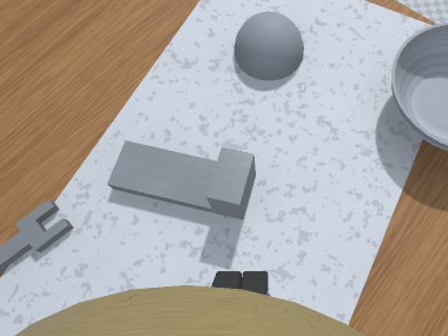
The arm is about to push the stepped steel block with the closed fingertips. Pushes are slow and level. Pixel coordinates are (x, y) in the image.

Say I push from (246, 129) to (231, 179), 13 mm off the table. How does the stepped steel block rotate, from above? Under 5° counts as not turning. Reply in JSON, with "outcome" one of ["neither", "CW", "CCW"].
{"outcome": "CW"}
